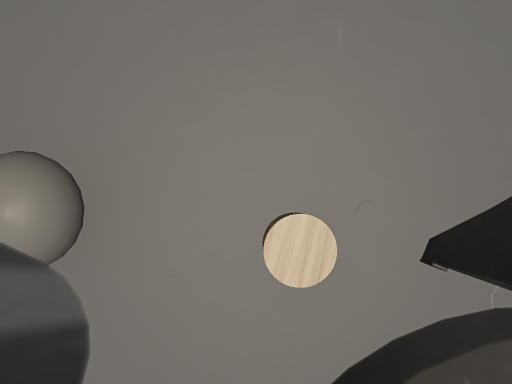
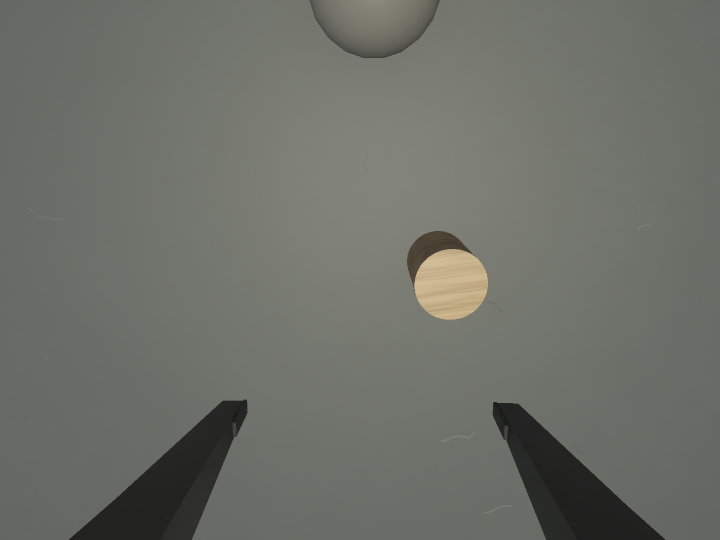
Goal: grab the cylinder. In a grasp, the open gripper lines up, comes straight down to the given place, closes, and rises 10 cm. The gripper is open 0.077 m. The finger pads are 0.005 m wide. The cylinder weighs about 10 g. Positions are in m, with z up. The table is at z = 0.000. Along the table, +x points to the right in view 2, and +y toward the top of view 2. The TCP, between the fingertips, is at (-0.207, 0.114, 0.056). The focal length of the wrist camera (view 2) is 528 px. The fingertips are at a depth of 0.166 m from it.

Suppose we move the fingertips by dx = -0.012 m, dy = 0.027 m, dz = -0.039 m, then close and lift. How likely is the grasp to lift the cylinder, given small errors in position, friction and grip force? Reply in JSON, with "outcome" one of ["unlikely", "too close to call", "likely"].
{"outcome": "unlikely"}
